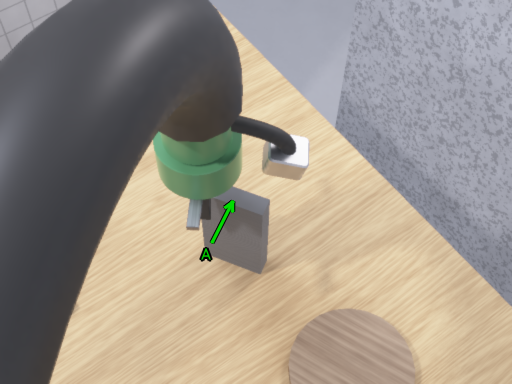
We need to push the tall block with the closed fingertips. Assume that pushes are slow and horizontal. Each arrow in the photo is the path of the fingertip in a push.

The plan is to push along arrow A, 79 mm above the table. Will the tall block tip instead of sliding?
Yes
